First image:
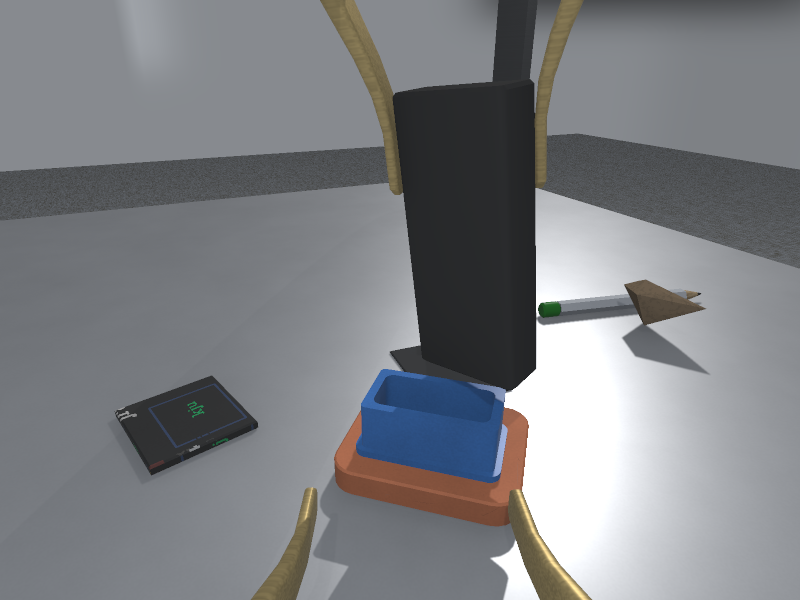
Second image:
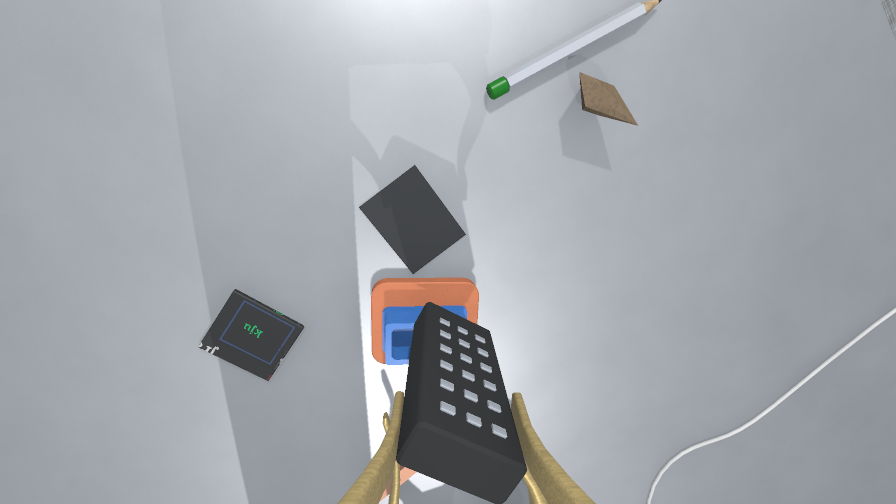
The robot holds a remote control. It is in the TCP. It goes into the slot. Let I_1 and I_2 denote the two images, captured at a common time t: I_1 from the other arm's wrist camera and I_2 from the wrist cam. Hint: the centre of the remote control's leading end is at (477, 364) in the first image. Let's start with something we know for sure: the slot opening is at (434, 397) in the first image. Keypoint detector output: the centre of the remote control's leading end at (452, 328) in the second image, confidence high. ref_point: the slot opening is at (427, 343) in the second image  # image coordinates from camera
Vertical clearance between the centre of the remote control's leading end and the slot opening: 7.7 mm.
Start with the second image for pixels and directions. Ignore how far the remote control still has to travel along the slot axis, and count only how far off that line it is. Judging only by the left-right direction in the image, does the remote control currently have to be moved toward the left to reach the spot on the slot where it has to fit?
Yes
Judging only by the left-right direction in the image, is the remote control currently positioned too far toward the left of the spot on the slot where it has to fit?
No
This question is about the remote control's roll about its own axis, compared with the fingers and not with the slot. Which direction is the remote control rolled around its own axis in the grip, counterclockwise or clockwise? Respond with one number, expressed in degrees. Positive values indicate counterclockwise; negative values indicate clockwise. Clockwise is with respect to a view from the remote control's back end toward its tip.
-26.7
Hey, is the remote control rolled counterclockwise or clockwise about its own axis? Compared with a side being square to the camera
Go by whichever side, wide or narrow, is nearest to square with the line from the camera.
Clockwise
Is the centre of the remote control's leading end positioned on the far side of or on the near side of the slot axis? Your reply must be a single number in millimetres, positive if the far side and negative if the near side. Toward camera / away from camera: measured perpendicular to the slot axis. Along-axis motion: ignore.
-8.3
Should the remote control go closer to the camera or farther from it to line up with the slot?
Farther
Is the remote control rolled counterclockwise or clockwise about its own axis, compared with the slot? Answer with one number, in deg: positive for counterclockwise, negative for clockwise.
-26.0
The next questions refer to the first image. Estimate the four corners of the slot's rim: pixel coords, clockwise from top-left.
(387, 373), (496, 391), (489, 423), (371, 402)
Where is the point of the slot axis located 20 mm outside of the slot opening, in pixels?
(437, 344)
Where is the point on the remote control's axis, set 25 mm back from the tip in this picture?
(472, 297)
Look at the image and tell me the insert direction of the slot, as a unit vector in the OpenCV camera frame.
[-0.01, 0.91, 0.42]
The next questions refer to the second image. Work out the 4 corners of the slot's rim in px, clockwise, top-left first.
(391, 329), (463, 327), (462, 357), (391, 360)
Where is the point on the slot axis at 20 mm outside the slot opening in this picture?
(431, 362)
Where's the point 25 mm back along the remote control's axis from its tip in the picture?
(454, 354)
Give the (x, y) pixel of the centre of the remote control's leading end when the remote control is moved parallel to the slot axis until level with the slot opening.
(450, 322)
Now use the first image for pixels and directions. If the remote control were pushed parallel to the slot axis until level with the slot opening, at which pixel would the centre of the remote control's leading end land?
(475, 383)
